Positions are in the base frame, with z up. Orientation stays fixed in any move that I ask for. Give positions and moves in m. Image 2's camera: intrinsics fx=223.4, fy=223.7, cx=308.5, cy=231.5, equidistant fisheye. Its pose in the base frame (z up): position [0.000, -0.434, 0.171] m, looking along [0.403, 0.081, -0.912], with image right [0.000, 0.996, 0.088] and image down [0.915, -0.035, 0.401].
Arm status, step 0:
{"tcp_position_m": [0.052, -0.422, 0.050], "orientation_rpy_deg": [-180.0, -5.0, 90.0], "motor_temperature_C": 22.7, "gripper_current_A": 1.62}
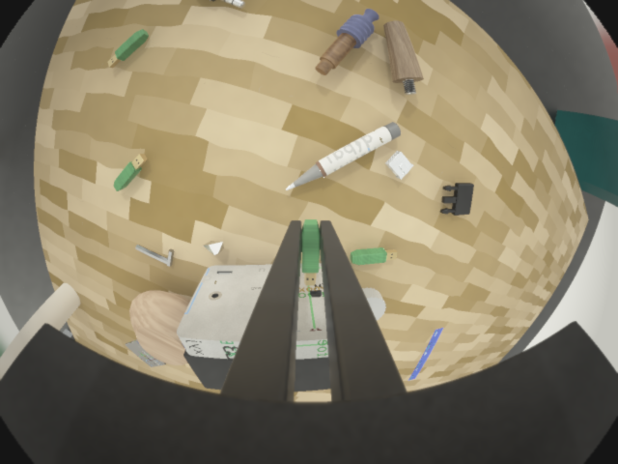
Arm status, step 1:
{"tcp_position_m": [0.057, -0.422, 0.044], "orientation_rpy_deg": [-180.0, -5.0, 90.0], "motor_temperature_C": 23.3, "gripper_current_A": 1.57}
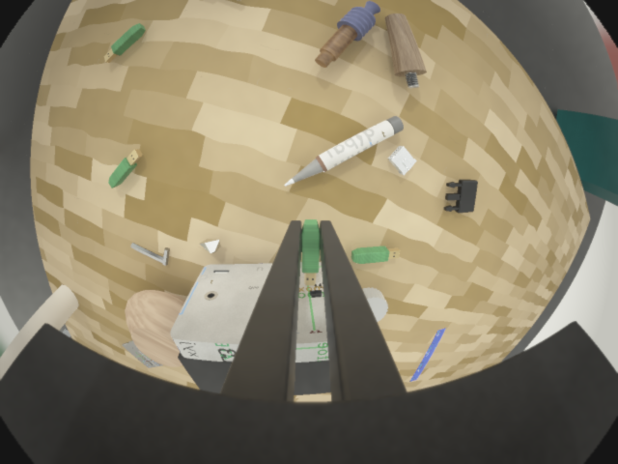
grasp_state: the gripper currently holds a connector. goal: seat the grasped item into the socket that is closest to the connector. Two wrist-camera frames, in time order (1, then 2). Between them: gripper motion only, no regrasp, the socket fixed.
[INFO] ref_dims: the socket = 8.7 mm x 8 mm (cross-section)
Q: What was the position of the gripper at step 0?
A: [0.052, -0.422, 0.050]
